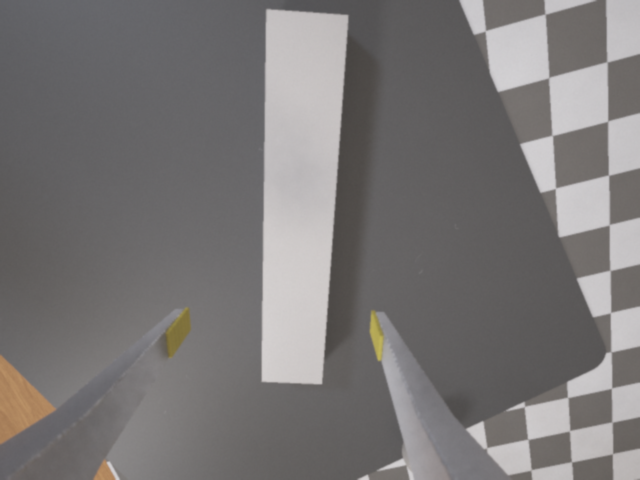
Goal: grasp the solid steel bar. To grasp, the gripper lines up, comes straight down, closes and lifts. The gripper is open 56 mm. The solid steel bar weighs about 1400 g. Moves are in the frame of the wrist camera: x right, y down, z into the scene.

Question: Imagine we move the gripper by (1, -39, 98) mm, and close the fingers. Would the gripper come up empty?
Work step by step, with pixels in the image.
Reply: Open fingertips: (256, 215) and (348, 217)
Their height above the table: 7 mm
Way in: clear.
The fingers overlap it by 15 mm from their tips.
Width at the pads: 39 mm
Once gripped, the pads press on it head-on.
Weight: about 1400 g
Center of mass: (299, 222), 2 mm horizontally from the middle of where it's gripped
The pads can hold that.
Answer: No

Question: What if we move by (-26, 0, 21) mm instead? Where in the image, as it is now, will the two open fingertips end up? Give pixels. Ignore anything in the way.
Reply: (141, 305) and (291, 307)

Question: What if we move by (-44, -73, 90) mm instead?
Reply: (175, 156) and (272, 158)
